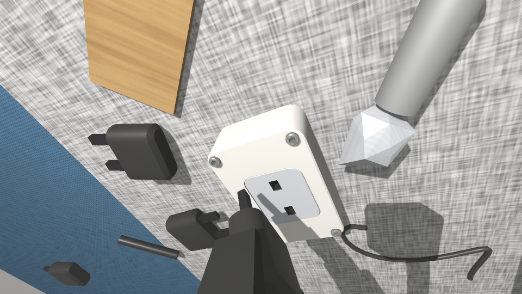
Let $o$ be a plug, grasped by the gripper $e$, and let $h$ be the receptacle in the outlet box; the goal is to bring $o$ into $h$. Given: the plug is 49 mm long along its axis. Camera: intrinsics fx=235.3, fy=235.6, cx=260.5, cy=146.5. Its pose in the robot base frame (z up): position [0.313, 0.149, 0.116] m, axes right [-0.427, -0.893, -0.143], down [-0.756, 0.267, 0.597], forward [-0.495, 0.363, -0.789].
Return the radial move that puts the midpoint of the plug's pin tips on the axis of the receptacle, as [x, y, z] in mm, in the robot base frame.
[-10.6, -12.0, 0.0]

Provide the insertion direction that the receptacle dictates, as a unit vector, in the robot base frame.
[0.00, 0.00, -1.00]

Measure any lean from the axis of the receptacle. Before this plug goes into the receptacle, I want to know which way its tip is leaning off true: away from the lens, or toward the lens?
Away from the lens

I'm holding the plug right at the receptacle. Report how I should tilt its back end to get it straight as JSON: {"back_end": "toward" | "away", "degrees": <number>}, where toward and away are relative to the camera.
{"back_end": "away", "degrees": 8}

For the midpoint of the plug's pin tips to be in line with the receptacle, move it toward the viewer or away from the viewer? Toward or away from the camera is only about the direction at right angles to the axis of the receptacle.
away

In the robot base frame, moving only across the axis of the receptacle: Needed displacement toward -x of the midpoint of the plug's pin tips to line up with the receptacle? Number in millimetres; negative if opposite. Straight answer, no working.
11

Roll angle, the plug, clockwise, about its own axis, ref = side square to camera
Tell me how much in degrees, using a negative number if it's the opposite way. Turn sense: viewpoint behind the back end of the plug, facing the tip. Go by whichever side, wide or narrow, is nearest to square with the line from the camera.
-18

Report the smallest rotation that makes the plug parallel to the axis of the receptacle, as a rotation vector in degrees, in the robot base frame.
[-20, 3, 0]
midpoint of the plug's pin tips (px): [253, 206]
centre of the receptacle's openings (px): [283, 198]
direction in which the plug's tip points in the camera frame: [-0.19, -0.51, 0.84]
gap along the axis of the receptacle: 11 mm
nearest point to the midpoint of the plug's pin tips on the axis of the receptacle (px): [281, 214]
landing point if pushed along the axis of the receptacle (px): [256, 190]
